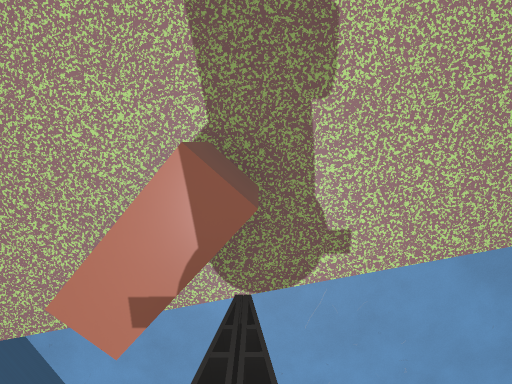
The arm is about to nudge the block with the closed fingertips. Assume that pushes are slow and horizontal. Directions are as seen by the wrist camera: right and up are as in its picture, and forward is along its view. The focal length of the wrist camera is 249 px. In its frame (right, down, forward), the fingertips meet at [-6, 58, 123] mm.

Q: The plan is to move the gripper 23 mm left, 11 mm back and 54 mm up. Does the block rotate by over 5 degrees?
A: Yes

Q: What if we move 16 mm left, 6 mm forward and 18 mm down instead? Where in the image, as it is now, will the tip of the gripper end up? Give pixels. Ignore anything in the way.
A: [213, 337]

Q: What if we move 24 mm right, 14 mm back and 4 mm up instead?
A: [298, 314]

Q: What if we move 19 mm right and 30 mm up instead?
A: [282, 247]

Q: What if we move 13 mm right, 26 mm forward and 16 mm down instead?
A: [267, 315]

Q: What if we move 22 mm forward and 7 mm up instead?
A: [245, 279]

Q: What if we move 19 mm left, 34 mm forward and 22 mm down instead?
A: [217, 318]

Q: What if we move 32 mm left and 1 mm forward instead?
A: [180, 308]

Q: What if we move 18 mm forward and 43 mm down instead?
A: [245, 368]
